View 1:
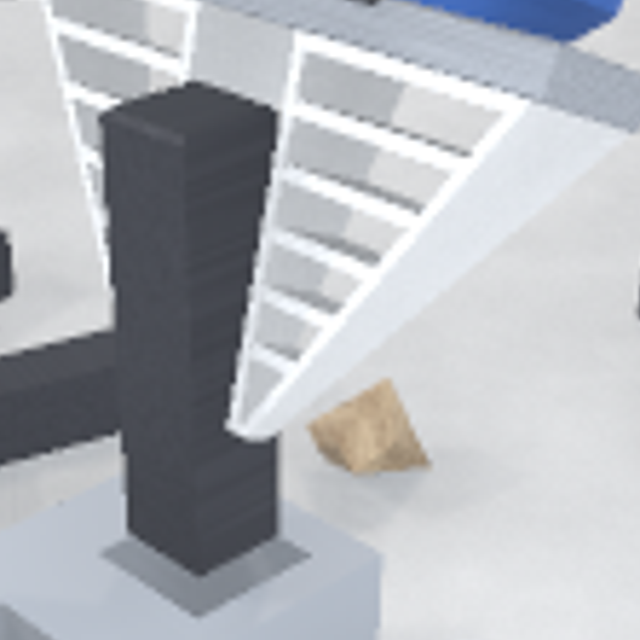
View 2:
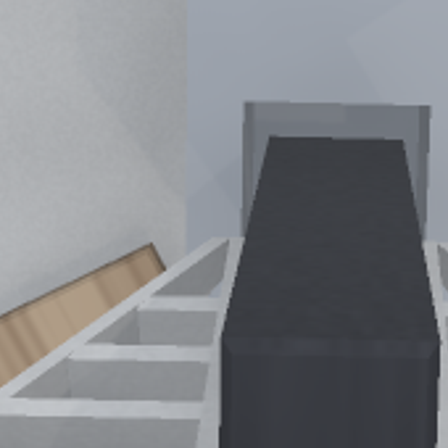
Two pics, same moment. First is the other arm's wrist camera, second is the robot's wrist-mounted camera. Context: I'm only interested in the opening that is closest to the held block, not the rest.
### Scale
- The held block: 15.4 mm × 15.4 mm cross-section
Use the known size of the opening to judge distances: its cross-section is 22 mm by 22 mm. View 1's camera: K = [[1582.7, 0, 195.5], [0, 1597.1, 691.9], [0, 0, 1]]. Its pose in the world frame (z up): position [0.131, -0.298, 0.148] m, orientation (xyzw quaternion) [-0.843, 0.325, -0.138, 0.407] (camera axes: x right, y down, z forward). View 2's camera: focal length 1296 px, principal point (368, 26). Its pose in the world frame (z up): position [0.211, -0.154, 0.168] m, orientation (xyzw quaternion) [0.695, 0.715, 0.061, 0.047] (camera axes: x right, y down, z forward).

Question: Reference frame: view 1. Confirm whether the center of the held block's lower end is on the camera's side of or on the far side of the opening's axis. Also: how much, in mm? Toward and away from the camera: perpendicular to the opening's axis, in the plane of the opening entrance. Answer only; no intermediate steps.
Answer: 0.0 mm

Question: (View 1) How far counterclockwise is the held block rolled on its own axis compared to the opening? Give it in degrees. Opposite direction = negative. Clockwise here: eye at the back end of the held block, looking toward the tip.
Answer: 0

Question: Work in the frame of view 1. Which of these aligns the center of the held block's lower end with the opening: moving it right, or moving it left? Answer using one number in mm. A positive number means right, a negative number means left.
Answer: 0.0
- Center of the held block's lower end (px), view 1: (204, 538)
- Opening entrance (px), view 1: (204, 554)
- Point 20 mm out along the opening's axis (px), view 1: (200, 431)
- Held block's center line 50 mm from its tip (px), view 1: (192, 197)
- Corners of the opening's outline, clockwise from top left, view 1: (97, 553), (210, 496), (312, 555), (197, 619)
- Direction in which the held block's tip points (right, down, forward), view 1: [0.03, 0.77, 0.63]
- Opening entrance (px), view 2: (334, 193)
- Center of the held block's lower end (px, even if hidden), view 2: (334, 200)
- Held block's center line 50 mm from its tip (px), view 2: (329, 381)
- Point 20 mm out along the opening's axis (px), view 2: (333, 248)
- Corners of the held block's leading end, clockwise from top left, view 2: (277, 142), (394, 144), (391, 257), (275, 255)
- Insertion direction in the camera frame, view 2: [-0.02, -0.15, 0.99]
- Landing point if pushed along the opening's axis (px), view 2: (334, 193)
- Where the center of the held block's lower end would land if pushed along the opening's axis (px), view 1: (204, 554)

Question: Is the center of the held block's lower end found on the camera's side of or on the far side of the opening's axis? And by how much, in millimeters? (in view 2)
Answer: 0.0 mm
